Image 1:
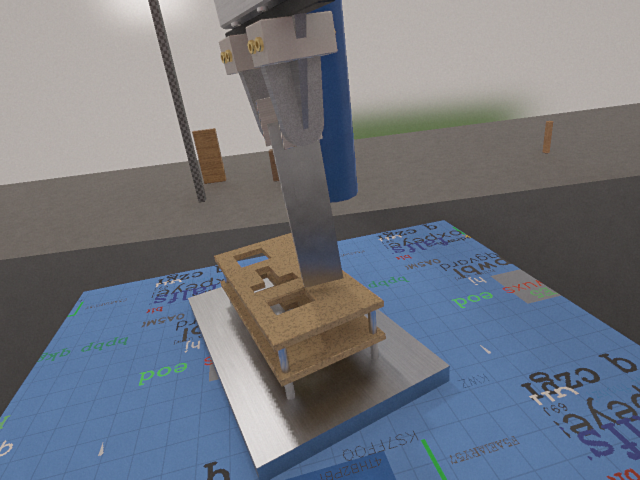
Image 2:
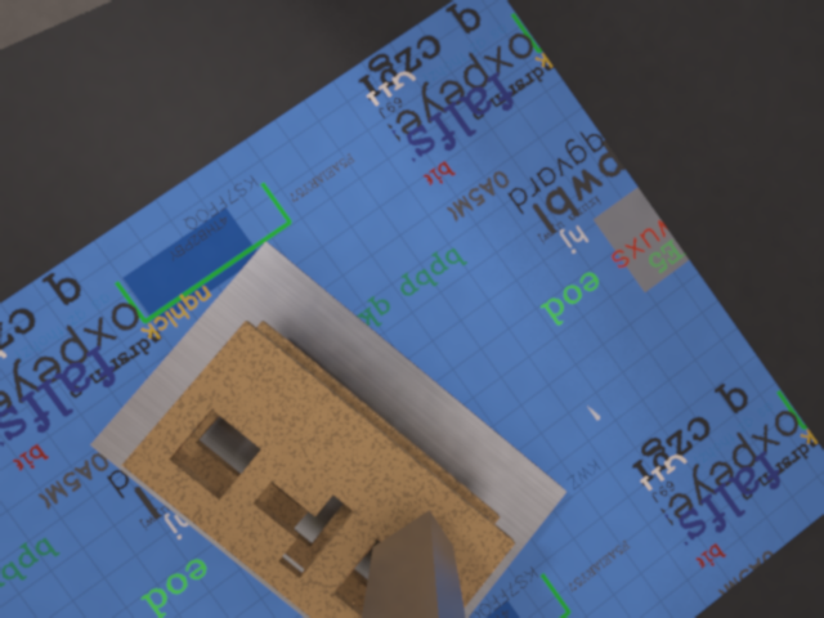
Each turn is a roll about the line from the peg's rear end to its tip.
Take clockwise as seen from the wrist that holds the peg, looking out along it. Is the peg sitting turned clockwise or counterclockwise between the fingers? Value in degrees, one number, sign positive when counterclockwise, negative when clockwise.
-21
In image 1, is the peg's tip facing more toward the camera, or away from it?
away
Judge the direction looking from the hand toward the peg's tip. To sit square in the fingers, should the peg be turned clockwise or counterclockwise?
counterclockwise
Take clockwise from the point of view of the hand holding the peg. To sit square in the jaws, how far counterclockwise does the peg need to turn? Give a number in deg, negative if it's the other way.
21
